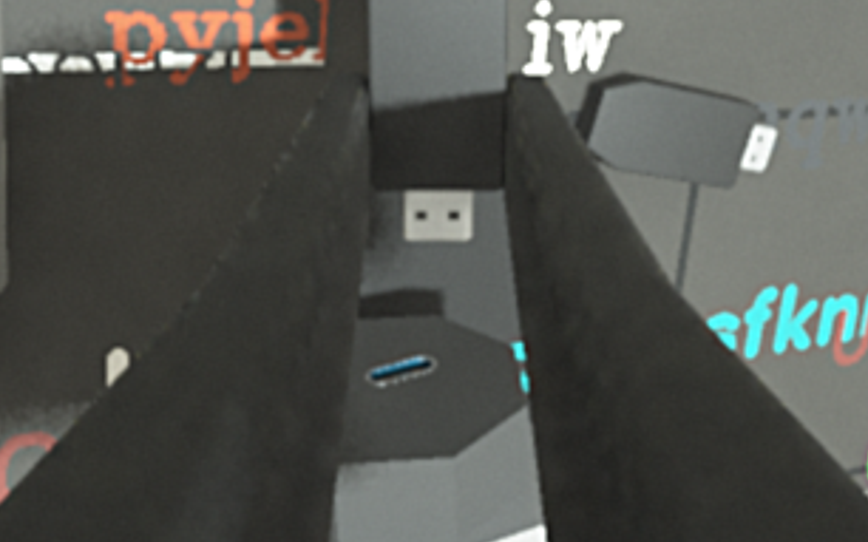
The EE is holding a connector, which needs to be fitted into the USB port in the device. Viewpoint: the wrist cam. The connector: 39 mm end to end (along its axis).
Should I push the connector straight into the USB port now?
No. Turn the connector 26 degrees counterclockwise, as seen from its rear end. Shift the connector 5.3 mm left and 13.2 mm farther from the camera. Then guide it straight in.
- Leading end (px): (437, 237)
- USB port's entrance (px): (401, 370)
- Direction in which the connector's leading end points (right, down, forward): [0.00, 0.94, 0.33]
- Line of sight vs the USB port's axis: 59 degrees

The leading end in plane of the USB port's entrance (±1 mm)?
No
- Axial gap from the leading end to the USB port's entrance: 25.8 mm
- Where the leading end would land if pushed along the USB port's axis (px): (444, 424)
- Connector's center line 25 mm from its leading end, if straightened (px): (429, 32)
